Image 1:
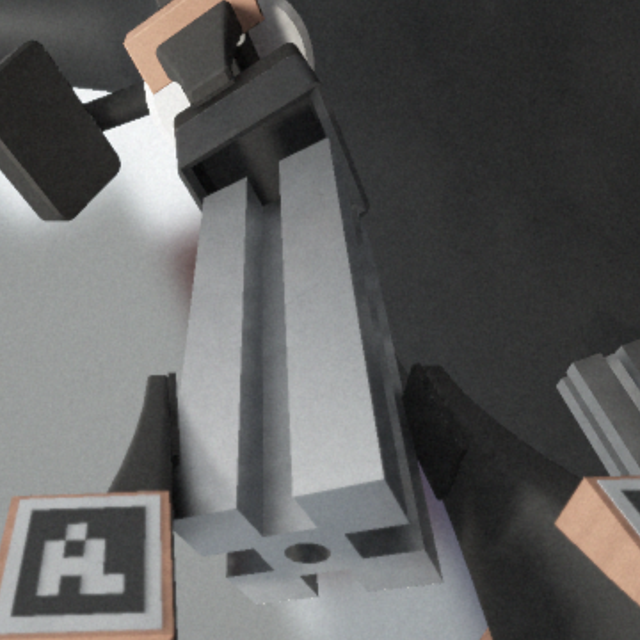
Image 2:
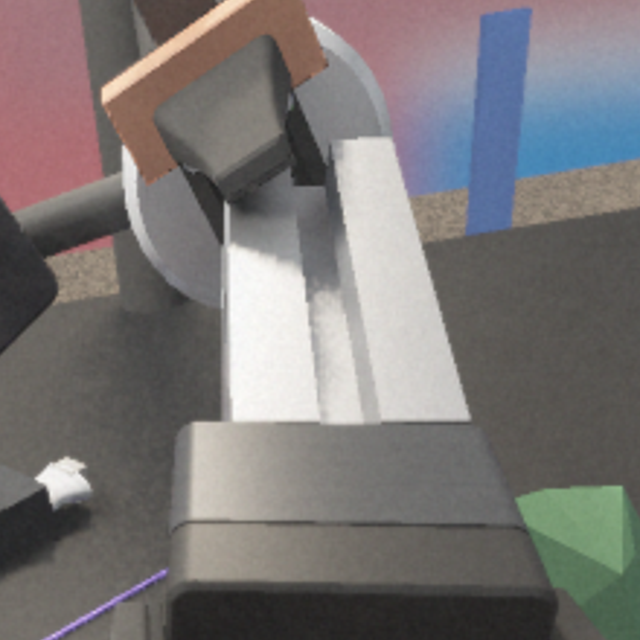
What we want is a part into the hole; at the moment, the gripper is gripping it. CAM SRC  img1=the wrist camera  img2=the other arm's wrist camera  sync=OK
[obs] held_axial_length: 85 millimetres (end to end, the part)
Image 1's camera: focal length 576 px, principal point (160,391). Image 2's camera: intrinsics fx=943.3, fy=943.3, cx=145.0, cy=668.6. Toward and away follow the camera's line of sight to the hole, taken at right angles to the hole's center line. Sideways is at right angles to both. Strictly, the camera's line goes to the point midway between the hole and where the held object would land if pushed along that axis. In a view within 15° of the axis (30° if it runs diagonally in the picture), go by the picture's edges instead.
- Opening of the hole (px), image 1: (276,189)
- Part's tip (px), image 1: (288,221)
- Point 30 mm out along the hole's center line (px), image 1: (298,254)
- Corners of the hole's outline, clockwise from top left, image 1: (191,171), (311,98), (356,207), (247,263)
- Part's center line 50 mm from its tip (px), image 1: (297,374)
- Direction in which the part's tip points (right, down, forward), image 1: [0.11, -0.75, 0.65]
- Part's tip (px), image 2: (335,510)
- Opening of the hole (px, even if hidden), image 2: (316,553)
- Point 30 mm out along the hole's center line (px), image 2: (301,440)
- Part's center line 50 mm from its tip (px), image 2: (312,317)
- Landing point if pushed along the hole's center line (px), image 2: (343,553)
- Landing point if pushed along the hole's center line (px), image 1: (281,200)

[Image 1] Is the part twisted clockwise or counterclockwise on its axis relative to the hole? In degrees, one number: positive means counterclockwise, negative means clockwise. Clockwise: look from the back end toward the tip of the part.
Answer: 0

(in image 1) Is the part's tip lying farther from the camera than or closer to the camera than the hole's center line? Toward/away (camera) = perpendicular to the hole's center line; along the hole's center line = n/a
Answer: Farther

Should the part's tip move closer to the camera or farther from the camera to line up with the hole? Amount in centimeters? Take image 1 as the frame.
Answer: Closer, 0.3 cm

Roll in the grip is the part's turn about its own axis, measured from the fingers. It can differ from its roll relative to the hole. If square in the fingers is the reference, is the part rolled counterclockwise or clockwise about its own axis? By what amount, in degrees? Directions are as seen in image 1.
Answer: Counterclockwise, 30 degrees

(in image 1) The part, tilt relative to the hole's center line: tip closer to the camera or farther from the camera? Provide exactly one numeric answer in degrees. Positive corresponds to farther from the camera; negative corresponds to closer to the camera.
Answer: -1

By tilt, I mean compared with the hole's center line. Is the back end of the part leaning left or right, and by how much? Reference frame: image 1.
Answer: Left, 8°

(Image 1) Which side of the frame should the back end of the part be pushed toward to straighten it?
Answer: Right

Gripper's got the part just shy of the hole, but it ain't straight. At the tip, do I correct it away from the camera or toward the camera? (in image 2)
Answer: Toward

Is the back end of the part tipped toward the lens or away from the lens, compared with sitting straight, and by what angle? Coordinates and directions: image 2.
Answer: Toward the lens, 8°
